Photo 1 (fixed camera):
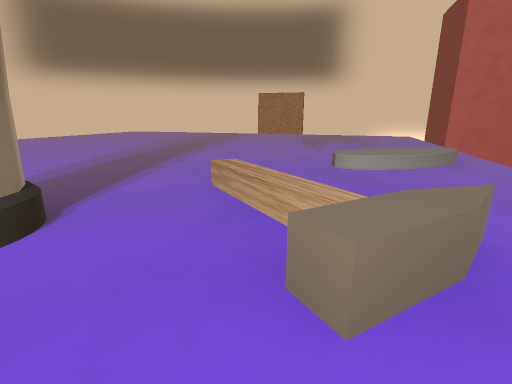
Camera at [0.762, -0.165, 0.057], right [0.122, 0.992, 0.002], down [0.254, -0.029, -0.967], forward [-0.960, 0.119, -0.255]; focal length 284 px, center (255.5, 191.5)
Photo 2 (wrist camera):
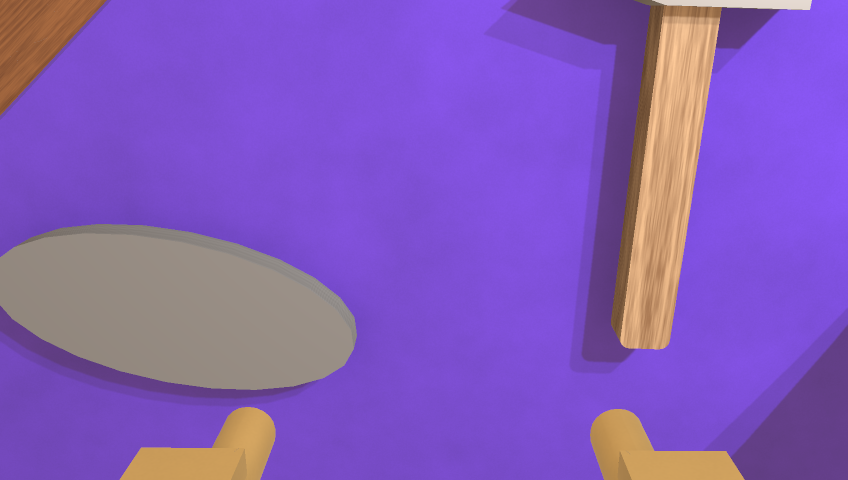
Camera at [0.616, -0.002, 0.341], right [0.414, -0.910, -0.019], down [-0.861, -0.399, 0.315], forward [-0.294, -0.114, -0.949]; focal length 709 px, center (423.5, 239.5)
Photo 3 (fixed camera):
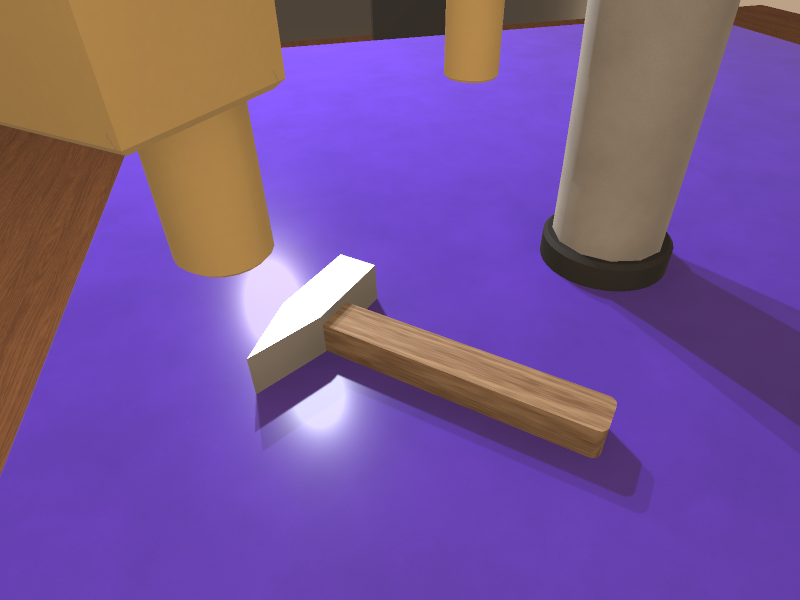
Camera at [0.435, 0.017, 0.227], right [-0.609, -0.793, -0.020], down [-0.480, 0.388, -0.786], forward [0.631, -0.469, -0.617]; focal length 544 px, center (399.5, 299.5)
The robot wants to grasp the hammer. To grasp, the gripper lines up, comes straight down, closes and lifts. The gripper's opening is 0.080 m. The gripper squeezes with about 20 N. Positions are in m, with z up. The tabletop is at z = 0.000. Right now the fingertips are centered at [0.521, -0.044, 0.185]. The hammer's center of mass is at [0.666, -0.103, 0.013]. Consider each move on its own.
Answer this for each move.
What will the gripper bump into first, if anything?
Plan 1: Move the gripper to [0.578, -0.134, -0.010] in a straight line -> The table
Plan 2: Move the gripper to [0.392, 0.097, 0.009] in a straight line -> The oval block
